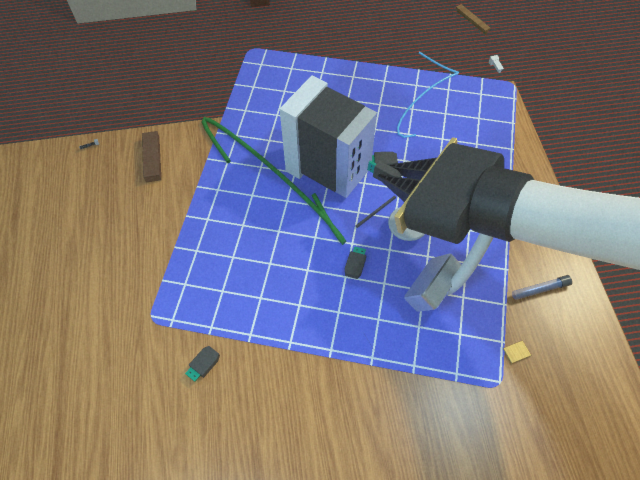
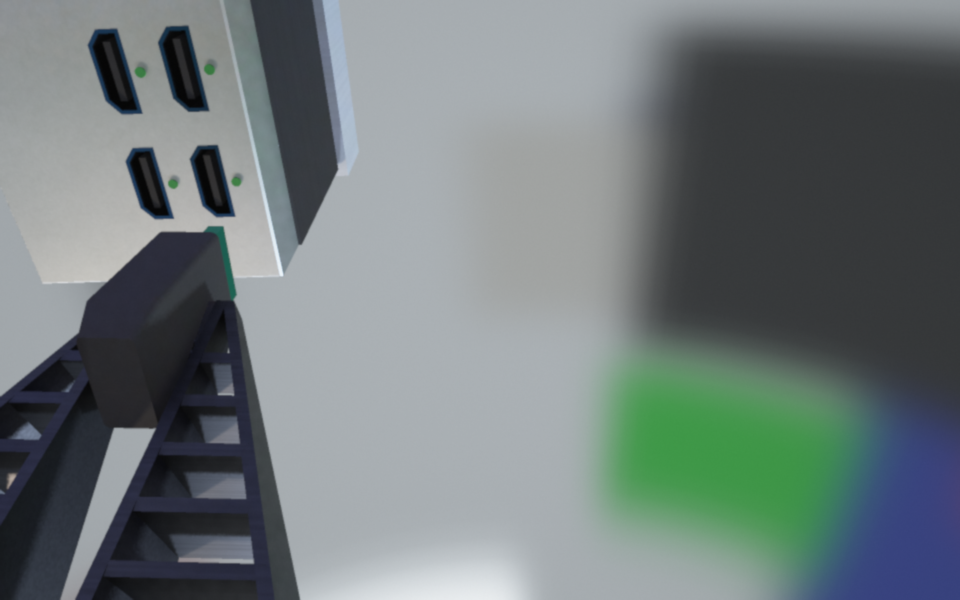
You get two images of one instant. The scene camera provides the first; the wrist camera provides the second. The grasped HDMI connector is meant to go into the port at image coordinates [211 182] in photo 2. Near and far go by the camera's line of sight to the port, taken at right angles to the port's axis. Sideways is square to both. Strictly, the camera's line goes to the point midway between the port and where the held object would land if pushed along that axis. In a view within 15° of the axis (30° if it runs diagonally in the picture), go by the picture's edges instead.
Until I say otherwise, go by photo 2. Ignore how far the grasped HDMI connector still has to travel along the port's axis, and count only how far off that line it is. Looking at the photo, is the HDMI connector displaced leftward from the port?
No

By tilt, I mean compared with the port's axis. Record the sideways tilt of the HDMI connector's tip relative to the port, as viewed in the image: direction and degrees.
Right, 3°

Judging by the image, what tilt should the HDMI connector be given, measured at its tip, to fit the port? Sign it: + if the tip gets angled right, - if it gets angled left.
-3°

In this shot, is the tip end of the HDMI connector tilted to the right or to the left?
It's tilted to the right.

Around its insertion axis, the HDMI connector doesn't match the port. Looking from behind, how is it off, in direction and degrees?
Clockwise by 2°

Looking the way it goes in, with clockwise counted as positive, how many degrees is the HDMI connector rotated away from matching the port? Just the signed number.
+2

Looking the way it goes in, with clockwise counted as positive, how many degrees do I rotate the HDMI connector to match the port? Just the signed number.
-2
